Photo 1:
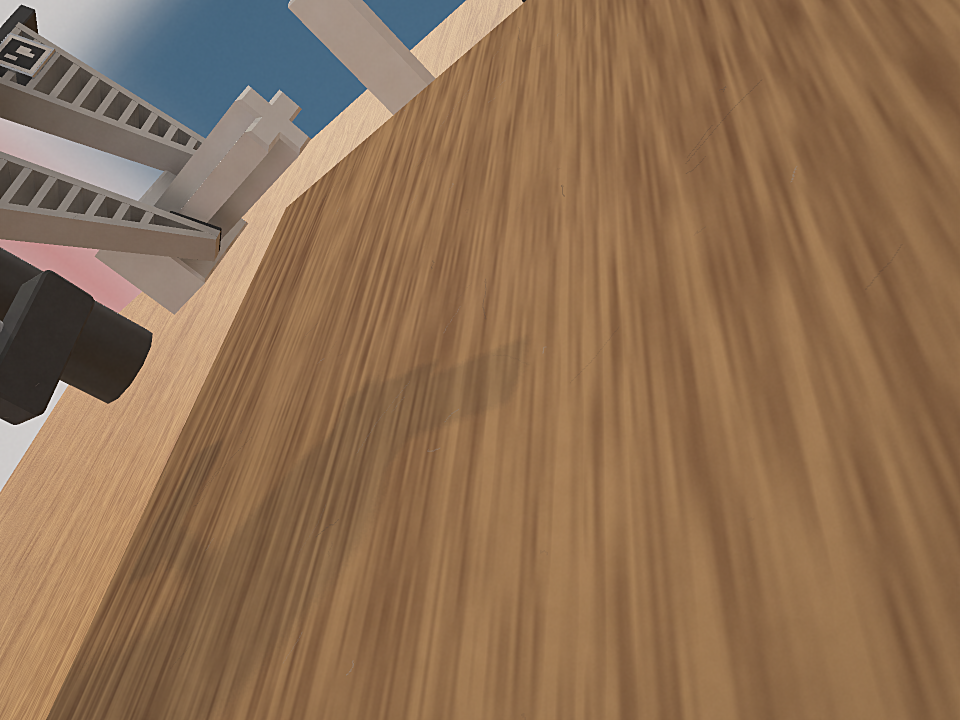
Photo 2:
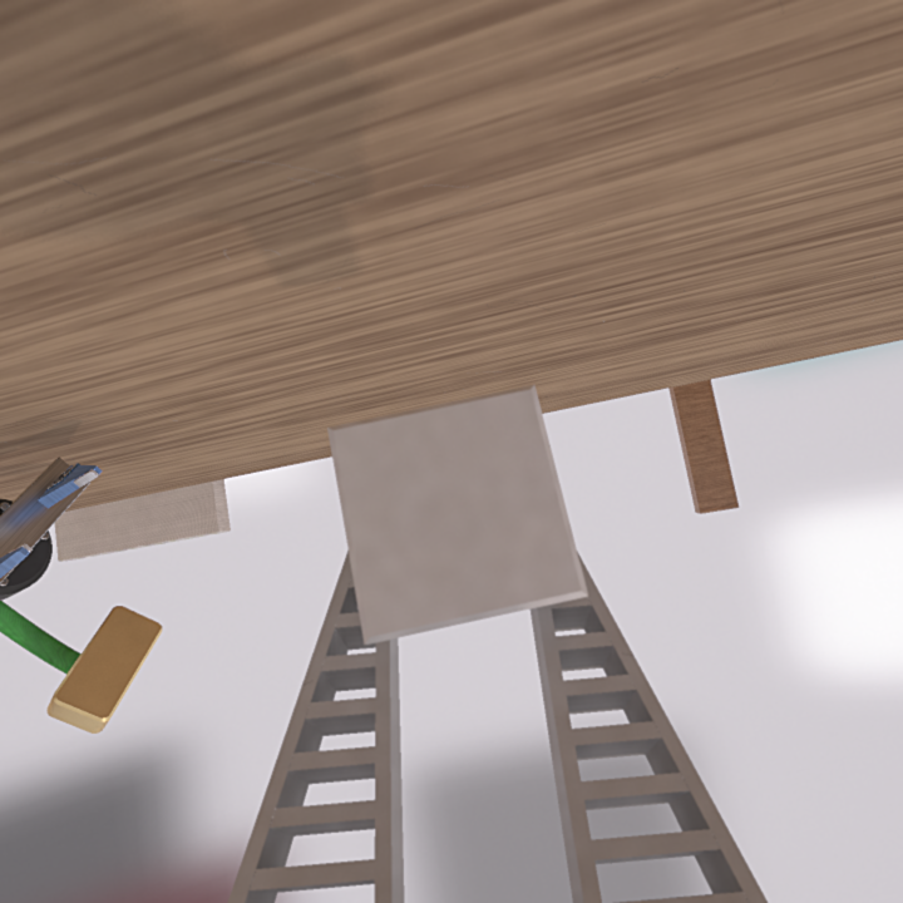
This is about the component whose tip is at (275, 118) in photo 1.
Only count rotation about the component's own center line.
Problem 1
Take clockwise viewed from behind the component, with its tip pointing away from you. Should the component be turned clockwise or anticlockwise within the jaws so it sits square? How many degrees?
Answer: clockwise, 7°
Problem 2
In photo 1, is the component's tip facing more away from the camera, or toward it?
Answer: toward
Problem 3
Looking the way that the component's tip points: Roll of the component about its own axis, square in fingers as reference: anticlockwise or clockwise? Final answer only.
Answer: anticlockwise
